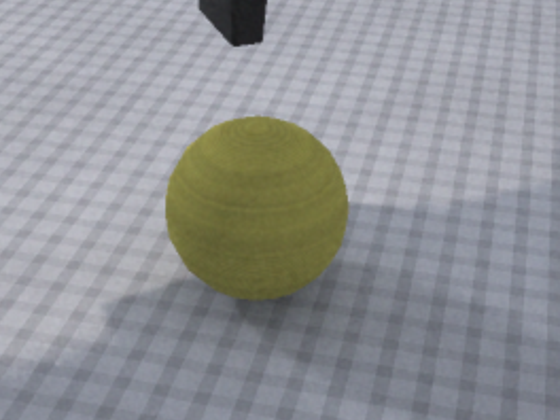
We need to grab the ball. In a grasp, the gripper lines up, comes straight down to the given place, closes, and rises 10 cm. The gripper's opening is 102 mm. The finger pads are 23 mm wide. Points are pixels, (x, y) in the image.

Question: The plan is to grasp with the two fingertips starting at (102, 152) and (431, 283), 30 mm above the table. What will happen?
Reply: It's held firmly, and lifts cleanly.
